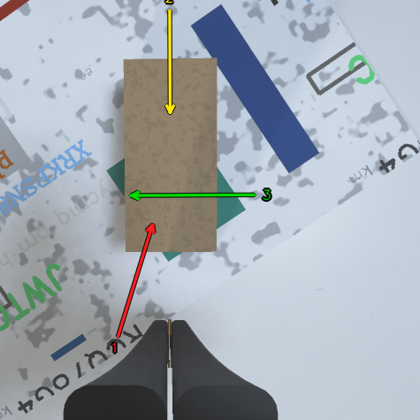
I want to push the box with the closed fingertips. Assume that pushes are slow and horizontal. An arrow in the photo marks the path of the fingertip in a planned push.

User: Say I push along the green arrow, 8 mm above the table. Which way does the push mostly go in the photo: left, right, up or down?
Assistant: left

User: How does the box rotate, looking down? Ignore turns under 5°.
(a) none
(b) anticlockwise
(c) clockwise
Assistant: c
